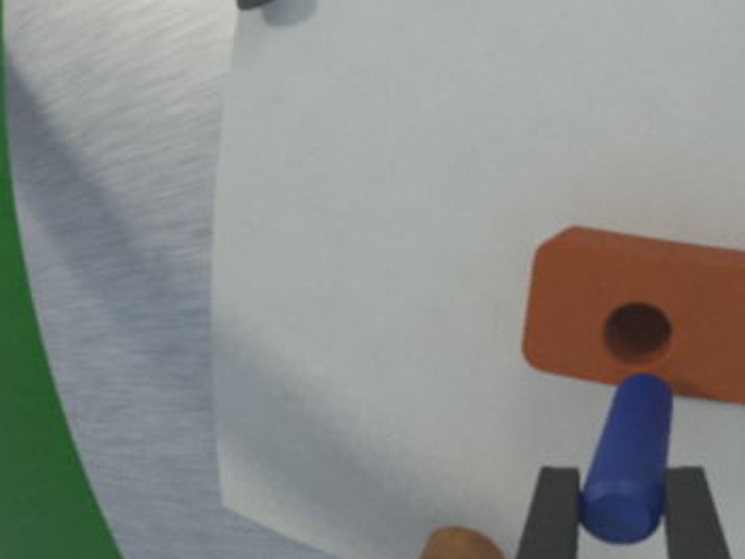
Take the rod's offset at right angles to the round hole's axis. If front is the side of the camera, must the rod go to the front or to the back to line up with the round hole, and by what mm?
To the front, 13.4 mm.
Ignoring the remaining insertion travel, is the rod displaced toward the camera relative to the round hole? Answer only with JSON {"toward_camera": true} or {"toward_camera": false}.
{"toward_camera": false}
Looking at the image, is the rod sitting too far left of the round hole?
No
